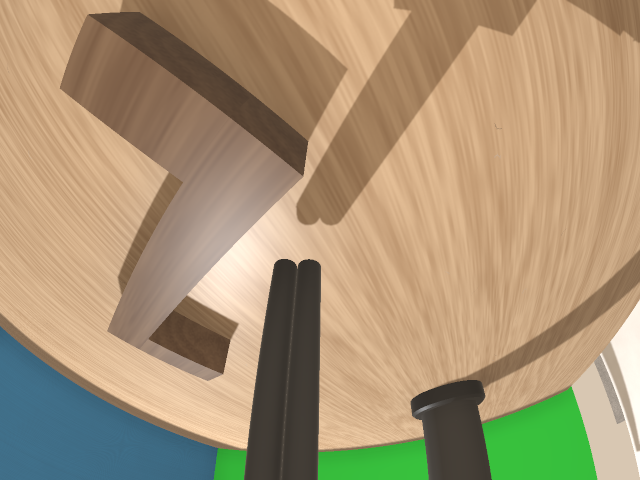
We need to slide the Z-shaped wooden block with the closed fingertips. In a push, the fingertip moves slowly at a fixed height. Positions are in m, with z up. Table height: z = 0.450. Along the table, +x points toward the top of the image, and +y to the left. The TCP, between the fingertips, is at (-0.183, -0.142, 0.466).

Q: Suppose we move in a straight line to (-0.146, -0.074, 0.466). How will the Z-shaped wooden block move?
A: It slides, and turns counterclockwise by about 30° (seen from above).

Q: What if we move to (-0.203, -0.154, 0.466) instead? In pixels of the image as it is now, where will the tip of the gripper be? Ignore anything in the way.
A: (327, 299)

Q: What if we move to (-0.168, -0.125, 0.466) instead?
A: (252, 240)

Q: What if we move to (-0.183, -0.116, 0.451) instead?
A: (245, 242)
